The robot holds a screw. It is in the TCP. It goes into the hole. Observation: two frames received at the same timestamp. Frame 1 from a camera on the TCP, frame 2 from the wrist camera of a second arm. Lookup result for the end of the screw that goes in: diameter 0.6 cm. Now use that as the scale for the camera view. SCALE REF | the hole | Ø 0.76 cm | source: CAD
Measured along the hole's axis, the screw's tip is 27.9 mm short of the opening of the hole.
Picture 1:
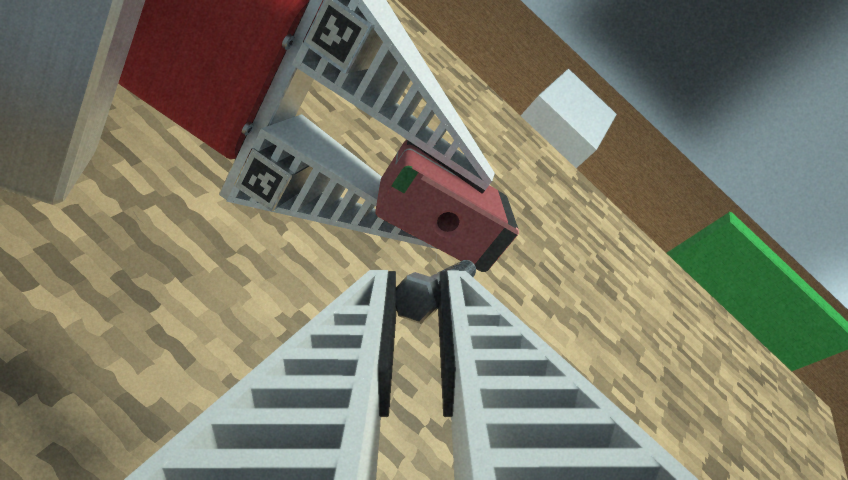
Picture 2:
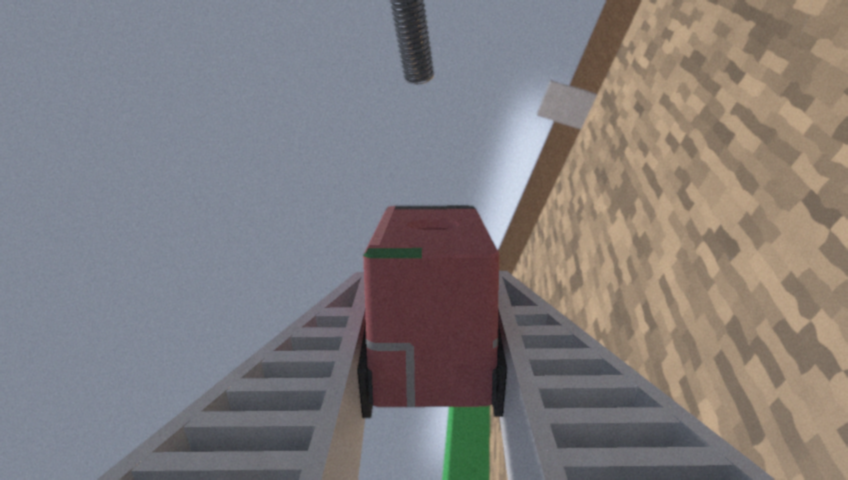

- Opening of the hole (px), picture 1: [448, 224]
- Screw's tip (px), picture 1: [466, 269]
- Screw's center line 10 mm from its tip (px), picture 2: [410, 24]
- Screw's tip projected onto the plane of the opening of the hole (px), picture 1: [459, 222]
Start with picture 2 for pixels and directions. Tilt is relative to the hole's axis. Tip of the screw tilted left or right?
Right
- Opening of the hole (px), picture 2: [433, 224]
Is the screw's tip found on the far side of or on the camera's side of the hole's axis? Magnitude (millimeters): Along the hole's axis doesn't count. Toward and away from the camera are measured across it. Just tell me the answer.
2.9 mm to the far side
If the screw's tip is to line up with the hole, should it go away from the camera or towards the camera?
Towards
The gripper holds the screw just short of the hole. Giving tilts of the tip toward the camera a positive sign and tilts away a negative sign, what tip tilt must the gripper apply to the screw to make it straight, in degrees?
+32°
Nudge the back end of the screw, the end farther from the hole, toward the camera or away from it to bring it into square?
Away from it
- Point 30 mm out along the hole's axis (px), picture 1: [453, 275]
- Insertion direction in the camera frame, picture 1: [-0.03, -0.51, 0.86]
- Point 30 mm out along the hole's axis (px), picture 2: [432, 64]
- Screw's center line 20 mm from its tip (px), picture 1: [443, 282]
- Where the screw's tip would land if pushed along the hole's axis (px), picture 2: [421, 221]
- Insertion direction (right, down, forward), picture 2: [0.01, 0.97, 0.23]
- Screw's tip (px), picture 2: [419, 77]
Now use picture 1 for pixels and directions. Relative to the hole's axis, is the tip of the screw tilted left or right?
Right
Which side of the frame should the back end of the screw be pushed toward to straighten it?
Right
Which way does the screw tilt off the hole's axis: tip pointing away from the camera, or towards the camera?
Away
